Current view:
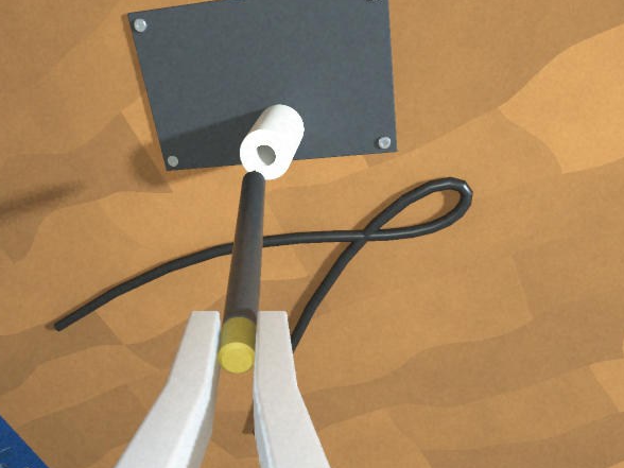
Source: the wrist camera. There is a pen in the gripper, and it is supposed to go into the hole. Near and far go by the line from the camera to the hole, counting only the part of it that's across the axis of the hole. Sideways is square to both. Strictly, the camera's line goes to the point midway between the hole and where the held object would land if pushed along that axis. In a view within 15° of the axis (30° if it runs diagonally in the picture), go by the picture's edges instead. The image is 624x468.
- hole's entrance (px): (264, 155)
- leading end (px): (255, 170)
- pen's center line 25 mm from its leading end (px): (252, 193)
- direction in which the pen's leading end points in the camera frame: [0.00, -0.52, 0.86]
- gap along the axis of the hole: 20.5 mm
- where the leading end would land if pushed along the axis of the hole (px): (265, 153)
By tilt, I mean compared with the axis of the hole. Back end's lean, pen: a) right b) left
a
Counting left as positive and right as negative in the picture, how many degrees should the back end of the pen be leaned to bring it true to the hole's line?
8.2°
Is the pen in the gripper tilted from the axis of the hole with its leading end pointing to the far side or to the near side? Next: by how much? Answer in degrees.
6.3° to the far side
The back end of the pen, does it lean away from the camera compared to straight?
No
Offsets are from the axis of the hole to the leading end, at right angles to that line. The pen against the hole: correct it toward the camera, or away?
away
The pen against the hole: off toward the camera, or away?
toward the camera
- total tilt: 10.4°
